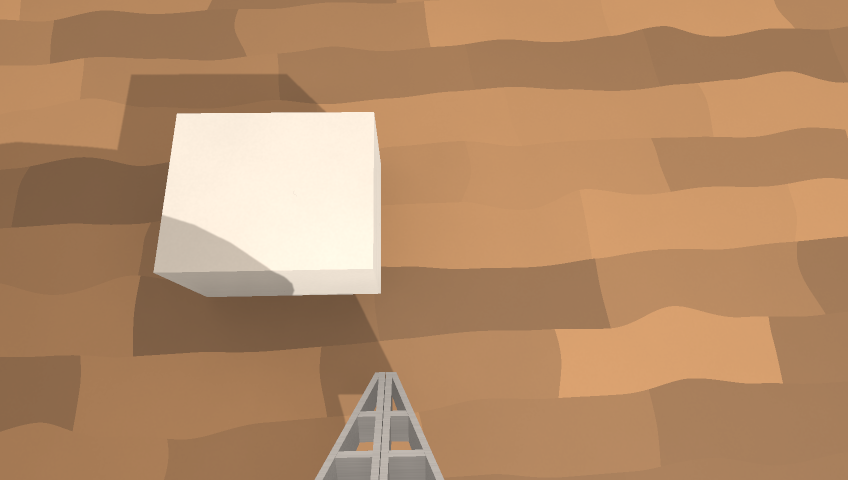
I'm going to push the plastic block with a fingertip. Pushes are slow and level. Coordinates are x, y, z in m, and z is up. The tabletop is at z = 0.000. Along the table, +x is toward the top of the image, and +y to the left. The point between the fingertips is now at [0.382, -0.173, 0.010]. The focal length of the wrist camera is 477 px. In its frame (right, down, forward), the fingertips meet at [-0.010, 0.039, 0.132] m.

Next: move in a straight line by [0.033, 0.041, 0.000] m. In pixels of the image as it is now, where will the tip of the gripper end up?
[251, 263]

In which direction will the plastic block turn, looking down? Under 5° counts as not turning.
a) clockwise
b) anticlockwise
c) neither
a
